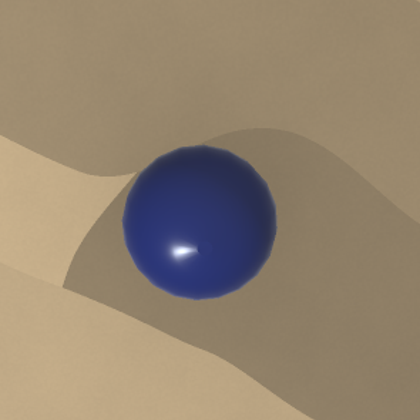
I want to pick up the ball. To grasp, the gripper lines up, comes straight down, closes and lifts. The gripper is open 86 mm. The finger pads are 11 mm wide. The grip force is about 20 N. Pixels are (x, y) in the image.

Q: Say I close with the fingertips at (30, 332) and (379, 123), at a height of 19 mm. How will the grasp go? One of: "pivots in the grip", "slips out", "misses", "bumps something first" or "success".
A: success
